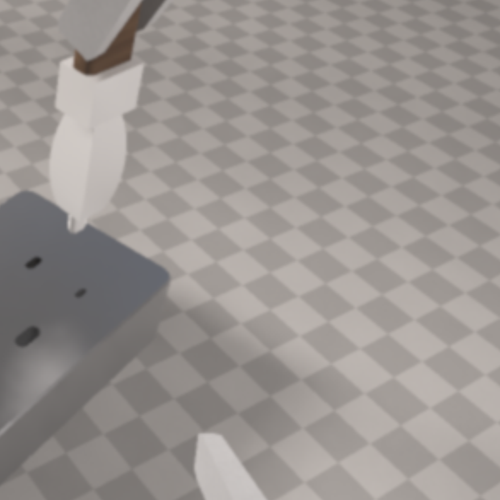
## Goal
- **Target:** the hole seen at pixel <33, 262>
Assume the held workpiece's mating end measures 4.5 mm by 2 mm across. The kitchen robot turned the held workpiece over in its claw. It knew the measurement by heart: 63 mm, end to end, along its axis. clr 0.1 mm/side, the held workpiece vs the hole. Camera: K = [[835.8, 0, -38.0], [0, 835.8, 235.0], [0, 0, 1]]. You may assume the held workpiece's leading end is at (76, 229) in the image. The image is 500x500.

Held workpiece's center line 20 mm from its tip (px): (88, 149)
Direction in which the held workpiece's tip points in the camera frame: [-0.02, 0.75, 0.67]
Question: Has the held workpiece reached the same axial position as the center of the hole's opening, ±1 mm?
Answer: No
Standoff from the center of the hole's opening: 16 mm
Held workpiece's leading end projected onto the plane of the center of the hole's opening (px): (68, 283)
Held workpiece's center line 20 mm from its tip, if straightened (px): (88, 149)
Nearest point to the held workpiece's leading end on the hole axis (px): (39, 209)
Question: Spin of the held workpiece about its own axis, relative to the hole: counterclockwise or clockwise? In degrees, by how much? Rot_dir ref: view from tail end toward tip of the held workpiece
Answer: Unclear from this view: probably between 33° clockwise and 4° clockwise. A closer look or another angle would help.
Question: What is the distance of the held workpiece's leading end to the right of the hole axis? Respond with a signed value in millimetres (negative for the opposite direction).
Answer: 8
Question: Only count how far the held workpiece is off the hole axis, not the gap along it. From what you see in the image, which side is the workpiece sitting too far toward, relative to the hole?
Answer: The right
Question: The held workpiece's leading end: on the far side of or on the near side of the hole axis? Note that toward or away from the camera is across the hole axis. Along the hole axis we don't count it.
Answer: Near side
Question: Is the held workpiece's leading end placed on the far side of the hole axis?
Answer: No
